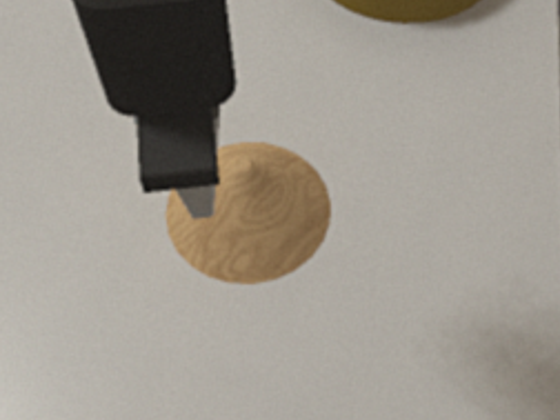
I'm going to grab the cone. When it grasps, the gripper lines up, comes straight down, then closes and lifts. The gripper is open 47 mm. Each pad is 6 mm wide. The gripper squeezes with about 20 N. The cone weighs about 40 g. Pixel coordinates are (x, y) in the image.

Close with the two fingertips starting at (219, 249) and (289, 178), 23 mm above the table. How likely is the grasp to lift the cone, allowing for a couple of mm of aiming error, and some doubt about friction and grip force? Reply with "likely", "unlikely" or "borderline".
unlikely
